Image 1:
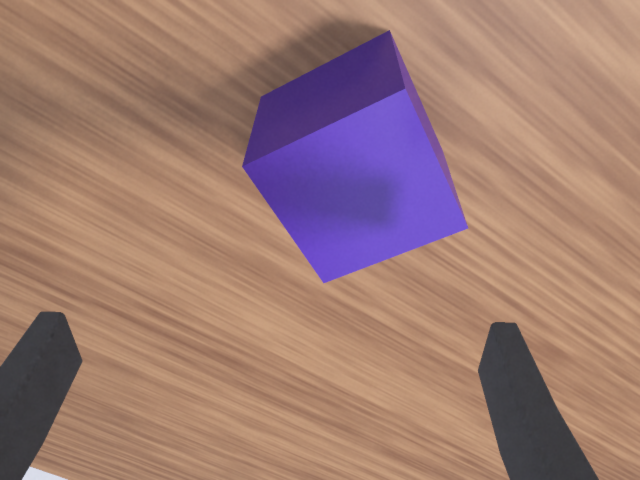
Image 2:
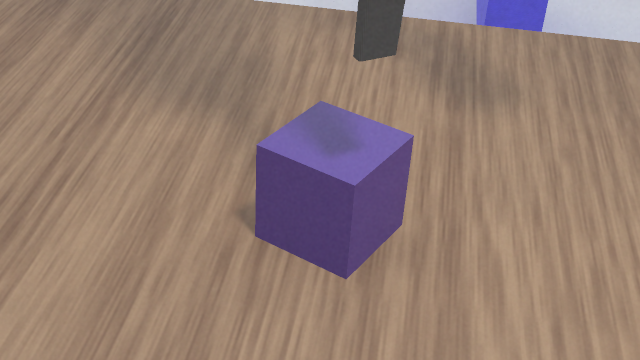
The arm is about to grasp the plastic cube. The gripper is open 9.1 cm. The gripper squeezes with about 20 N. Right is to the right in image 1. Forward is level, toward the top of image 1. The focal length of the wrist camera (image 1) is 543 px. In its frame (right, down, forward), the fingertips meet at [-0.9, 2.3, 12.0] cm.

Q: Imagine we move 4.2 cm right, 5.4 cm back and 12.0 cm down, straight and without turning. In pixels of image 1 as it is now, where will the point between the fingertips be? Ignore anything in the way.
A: [396, 225]

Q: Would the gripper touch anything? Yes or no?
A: Yes

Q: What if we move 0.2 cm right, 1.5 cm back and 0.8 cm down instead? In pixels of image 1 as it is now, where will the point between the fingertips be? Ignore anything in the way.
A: [293, 361]

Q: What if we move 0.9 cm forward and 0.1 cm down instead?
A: [276, 309]

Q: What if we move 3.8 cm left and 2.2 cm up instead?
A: [69, 428]
